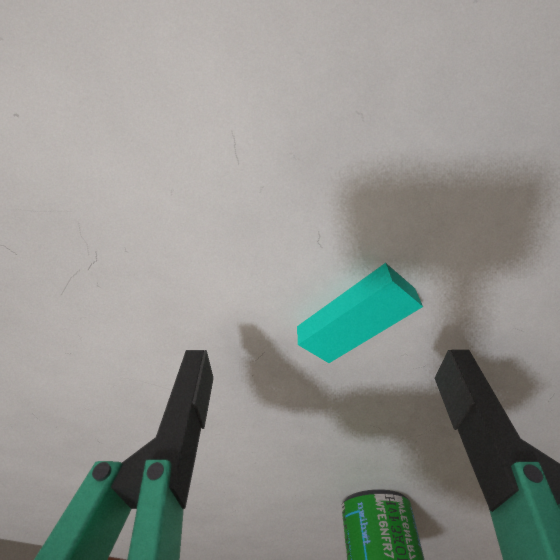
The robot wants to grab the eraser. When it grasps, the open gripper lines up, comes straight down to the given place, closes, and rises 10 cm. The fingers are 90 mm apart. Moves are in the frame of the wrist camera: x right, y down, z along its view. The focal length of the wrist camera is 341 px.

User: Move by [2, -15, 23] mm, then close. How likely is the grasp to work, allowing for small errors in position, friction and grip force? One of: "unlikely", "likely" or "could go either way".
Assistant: likely

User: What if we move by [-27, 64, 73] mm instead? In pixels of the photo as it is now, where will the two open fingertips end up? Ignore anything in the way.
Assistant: [191, 439] and [339, 440]

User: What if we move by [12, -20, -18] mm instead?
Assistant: [235, 318] and [501, 318]
